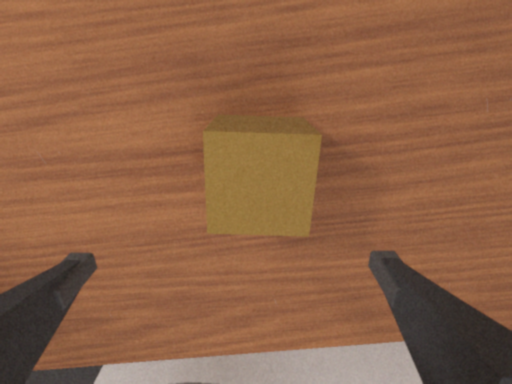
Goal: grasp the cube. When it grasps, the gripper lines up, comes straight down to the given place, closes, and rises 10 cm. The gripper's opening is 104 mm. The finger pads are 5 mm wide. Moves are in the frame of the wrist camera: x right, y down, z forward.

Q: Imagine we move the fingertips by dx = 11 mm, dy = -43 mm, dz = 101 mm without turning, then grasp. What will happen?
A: It's held firmly, and lifts cleanly.
